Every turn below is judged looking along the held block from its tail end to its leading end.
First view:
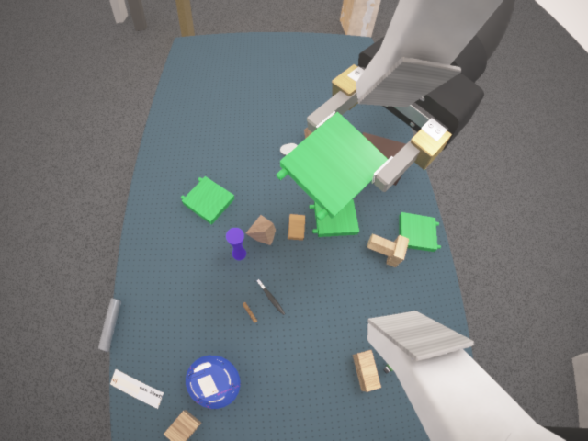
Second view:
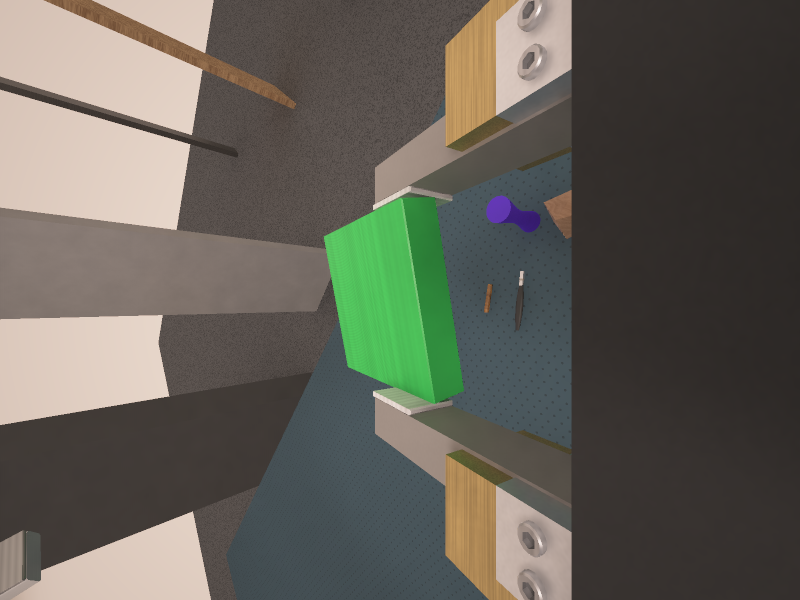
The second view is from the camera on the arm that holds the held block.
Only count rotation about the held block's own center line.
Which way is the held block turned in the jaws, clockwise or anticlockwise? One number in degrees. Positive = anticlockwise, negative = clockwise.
11

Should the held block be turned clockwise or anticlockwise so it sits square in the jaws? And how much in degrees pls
clockwise, 11 deg
